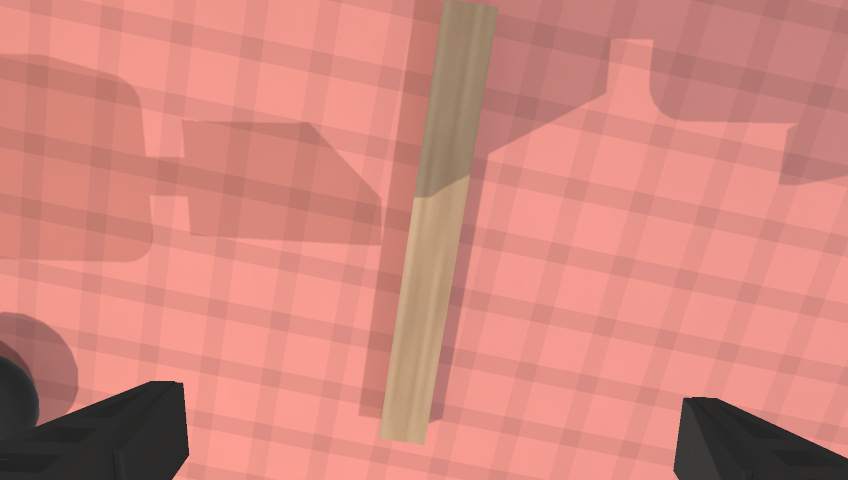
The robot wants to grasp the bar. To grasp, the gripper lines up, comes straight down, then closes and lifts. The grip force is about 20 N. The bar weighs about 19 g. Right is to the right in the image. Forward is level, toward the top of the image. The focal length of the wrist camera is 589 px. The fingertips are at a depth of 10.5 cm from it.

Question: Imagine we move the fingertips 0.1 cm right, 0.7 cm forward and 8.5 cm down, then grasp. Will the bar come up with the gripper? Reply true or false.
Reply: false
